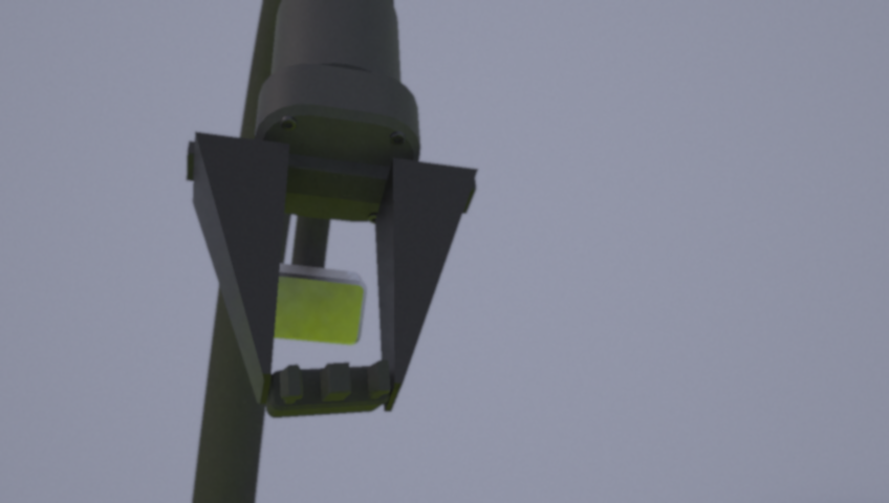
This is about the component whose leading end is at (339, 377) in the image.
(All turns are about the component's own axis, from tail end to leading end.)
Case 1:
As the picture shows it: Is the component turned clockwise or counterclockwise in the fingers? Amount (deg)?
7 degrees counterclockwise

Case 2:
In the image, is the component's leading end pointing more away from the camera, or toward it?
toward

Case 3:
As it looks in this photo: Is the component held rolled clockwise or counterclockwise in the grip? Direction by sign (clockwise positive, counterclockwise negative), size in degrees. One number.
-7
